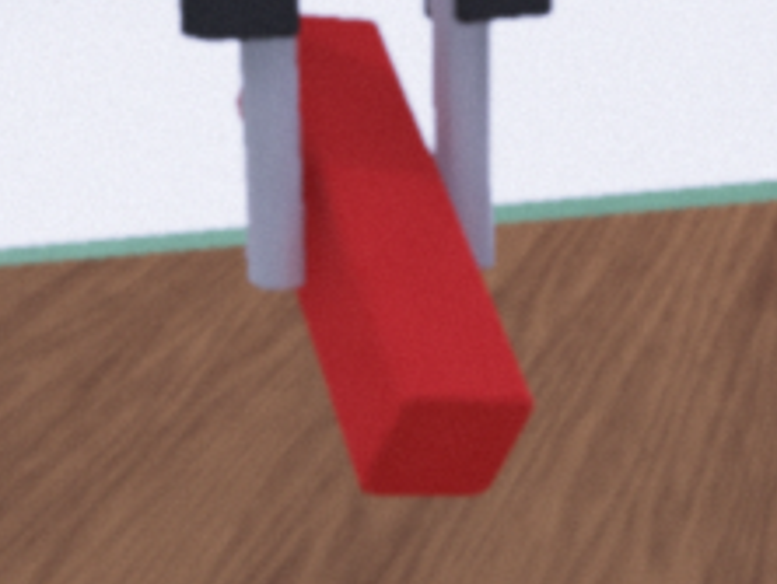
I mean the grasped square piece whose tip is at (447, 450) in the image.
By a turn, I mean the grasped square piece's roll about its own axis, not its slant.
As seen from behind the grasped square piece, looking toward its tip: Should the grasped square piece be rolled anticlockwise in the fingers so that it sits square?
No
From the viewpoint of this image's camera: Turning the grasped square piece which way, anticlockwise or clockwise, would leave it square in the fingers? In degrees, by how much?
Anticlockwise, 9°
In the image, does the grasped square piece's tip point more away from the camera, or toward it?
Toward
